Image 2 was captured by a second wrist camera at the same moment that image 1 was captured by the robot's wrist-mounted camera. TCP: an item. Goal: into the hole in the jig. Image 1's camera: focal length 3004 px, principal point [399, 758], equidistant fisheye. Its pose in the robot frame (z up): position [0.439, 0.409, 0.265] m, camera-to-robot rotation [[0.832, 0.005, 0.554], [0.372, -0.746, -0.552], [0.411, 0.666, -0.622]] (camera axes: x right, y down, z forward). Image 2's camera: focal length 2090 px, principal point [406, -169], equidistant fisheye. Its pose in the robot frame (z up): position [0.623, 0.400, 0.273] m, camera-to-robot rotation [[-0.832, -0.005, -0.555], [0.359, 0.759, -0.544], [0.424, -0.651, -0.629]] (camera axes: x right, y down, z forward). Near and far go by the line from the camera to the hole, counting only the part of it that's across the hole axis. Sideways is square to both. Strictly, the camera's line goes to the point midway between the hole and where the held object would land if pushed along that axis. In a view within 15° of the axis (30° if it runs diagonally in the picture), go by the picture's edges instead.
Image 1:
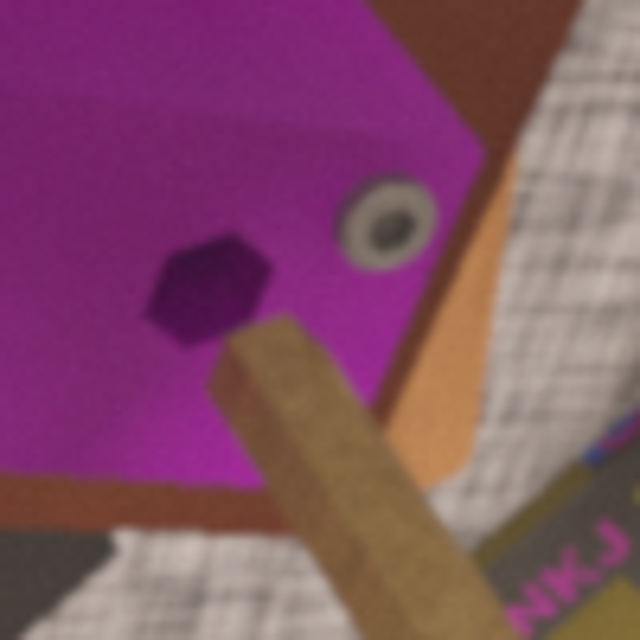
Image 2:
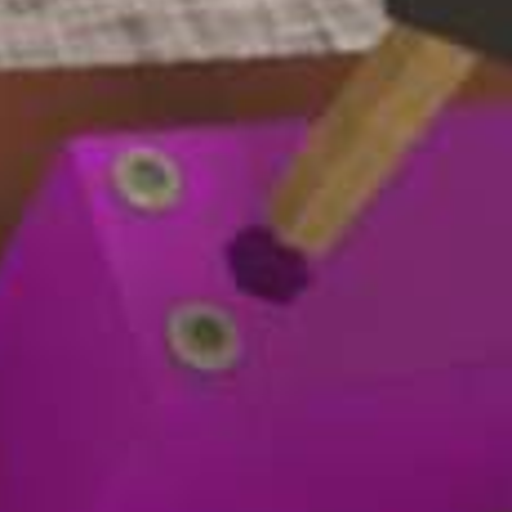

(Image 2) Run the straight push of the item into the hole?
Yes. It's lined up and straight, so push it straight in.
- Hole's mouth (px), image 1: [209, 290]
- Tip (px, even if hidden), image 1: [260, 361]
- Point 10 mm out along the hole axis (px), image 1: [271, 384]
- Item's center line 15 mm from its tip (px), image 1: [360, 514]
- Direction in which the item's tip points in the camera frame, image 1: [-0.41, -0.67, 0.62]
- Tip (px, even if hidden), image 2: [303, 220]
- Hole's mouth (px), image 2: [267, 264]
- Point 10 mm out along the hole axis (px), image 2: [311, 205]
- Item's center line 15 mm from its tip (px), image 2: [374, 123]
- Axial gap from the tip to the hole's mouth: 8 mm
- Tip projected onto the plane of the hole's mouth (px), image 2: [268, 267]
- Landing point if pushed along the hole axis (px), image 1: [211, 287]
